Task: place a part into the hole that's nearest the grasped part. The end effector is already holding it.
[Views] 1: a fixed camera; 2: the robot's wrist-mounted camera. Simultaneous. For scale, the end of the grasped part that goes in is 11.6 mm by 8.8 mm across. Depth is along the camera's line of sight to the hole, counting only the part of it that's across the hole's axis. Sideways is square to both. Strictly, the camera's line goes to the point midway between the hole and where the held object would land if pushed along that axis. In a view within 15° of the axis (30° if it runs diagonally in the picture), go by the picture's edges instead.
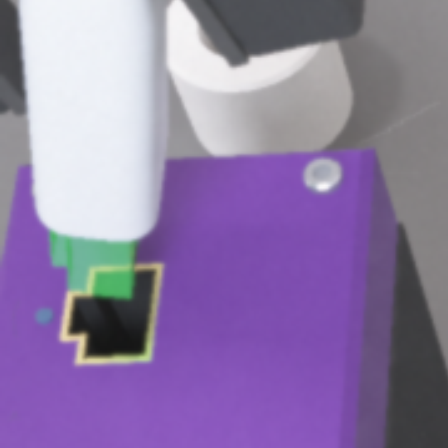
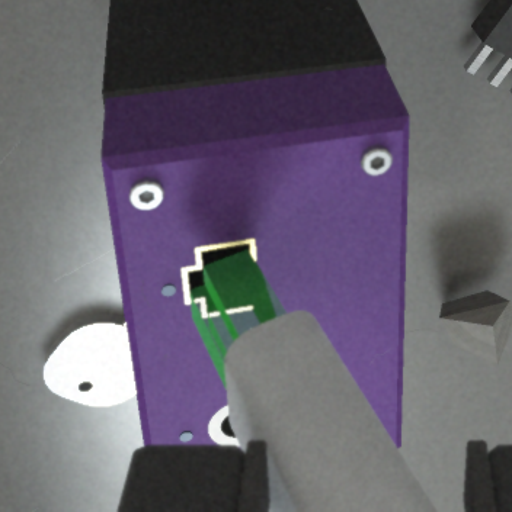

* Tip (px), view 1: (106, 254)
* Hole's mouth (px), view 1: (120, 313)
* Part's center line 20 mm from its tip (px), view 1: (102, 145)
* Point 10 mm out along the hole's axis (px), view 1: (92, 262)
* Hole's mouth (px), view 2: (228, 278)
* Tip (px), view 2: (228, 288)
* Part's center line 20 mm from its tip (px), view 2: (287, 399)
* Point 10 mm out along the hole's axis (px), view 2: (234, 331)
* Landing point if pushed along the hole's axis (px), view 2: (224, 257)
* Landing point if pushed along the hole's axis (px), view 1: (122, 284)
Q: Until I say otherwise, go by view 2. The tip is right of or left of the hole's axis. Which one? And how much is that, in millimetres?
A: 0.1 mm left
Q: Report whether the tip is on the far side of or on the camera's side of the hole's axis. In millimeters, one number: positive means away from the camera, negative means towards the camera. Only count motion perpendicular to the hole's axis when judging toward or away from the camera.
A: -4.1
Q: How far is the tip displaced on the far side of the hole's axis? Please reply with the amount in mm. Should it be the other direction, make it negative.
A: -4.1
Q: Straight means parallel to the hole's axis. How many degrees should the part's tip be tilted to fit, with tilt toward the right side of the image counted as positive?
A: 16.1°
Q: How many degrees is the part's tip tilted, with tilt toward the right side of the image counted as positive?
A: -16.1°
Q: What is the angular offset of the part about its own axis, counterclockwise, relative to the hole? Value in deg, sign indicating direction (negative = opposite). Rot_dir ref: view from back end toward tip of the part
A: 0.0
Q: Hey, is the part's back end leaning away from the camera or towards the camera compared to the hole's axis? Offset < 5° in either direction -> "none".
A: none
